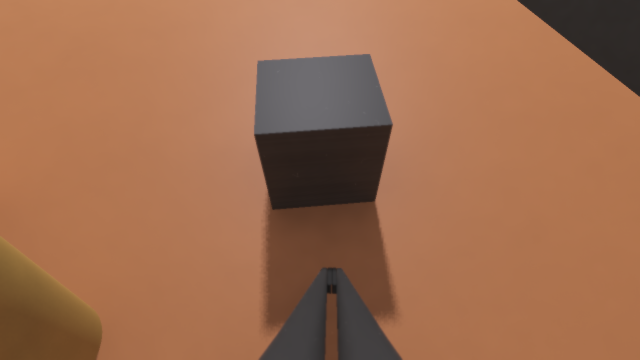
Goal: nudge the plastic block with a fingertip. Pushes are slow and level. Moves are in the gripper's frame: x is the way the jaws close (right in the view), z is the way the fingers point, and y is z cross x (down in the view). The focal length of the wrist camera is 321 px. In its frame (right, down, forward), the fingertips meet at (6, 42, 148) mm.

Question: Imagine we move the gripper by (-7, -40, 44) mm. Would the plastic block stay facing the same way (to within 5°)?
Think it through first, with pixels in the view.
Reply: The push goes from (331, 271) to (320, 170).
In the view, it goes mostly up.
The center of mass is at (319, 134). Projected to the push's height, it's at (319, 154).
The push's line passes through the center of mass.
Pushing up, through the center of mass, slides it with almost no turn.
Answer: Yes
